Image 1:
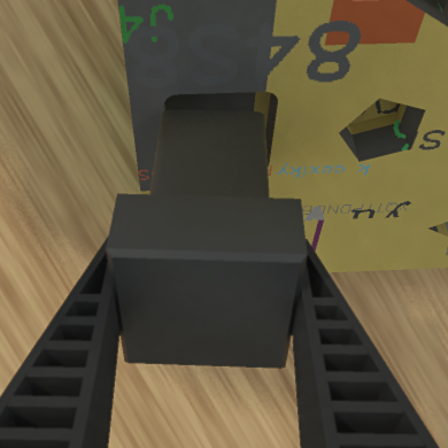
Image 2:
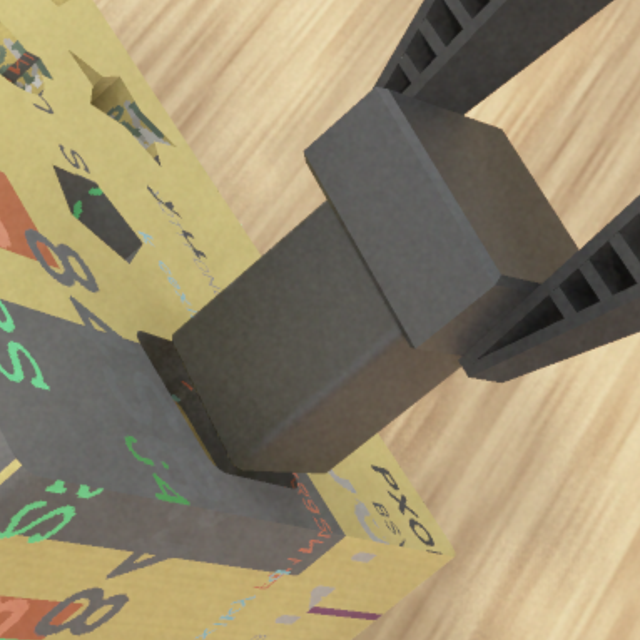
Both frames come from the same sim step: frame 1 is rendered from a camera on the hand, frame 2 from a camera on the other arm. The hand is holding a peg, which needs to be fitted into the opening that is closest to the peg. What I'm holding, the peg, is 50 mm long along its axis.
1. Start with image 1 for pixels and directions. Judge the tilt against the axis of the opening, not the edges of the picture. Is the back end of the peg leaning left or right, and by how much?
Left, 4°

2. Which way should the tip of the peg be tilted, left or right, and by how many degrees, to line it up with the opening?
Left, 4 degrees

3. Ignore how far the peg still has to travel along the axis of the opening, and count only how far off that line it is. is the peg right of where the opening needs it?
no

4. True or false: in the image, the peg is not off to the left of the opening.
False

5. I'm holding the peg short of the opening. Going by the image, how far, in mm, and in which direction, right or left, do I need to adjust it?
2 mm, right

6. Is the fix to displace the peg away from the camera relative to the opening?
No

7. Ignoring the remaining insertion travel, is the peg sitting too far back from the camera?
Yes.

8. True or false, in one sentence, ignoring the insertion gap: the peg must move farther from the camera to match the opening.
False, it must not move farther from the camera.

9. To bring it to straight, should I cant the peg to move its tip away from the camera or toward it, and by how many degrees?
Tip toward the camera, 9°
